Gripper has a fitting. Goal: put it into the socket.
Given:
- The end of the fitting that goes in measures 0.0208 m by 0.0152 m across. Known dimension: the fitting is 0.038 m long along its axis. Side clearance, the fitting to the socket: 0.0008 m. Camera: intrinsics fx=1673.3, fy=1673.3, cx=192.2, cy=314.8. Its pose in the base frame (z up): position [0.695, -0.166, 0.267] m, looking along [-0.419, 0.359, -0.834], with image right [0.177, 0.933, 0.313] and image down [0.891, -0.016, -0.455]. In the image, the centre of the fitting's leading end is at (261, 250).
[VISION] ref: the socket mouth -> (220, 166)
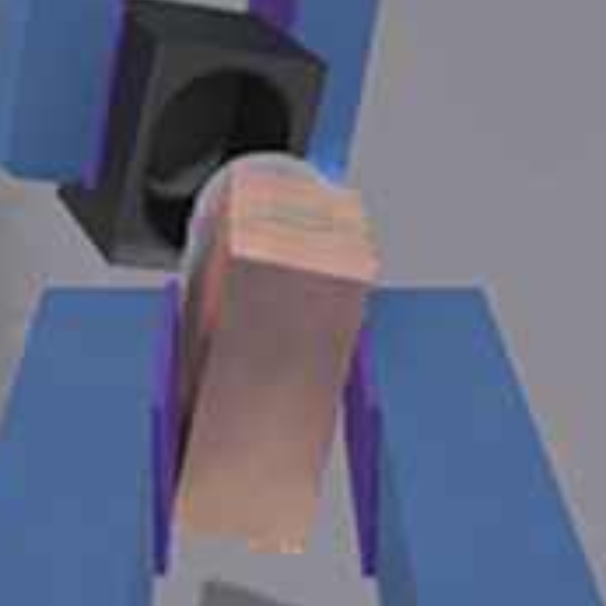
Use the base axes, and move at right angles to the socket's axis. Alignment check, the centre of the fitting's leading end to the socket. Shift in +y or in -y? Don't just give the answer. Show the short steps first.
Move right ≈ 4.9 mm, along [-0.09, 0.99, 0.11]
Move down in the image ≈ 0.7 mm, along [0.62, 0.14, -0.77]
y: 4.9 × 0.99 + 0.7 × 0.14 = 4.9 mm
Answer: +y

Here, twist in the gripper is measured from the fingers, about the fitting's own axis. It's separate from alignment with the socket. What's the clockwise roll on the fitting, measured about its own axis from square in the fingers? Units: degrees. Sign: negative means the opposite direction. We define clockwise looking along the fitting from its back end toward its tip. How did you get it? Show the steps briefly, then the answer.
Across its tip, its midline runs from (191, 236) to (331, 264)
Square in the fingers, that would run from (190, 250) to (333, 250)
So it's rolled about 12° clockwise
Answer: 12

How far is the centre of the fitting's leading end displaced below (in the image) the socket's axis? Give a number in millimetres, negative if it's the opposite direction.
-0.7

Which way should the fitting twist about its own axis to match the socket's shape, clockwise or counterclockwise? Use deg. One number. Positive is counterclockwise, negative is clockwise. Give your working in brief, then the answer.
Across its tip, its midline runs from (191, 236) to (331, 264)
Matched to the socket, that would run from (192, 234) to (331, 266)
So it's rolled about 1° counterclockwise
Answer: -1

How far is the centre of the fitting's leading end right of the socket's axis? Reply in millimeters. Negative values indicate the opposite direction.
-4.9

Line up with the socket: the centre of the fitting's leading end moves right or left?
Right

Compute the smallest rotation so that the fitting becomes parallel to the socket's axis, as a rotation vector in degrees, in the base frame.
[-13, 2, 17]

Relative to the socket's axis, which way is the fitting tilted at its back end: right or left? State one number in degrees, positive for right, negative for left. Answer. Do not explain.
-21

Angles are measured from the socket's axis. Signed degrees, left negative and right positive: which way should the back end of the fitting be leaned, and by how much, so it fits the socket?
+21°

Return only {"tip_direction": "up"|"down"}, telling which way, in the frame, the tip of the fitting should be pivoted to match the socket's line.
{"tip_direction": "up"}

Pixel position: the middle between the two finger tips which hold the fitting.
(261, 353)

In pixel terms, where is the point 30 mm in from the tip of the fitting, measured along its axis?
(265, 367)

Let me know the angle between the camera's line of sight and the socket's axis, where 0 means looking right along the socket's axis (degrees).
29°

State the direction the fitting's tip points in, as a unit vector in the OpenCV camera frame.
[0.03, -0.36, 0.93]

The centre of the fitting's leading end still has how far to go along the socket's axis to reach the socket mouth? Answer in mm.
25.2 mm

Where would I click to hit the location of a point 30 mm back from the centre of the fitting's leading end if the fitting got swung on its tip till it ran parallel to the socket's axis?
(391, 383)

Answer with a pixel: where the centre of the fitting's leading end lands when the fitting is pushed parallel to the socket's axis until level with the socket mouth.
(179, 165)
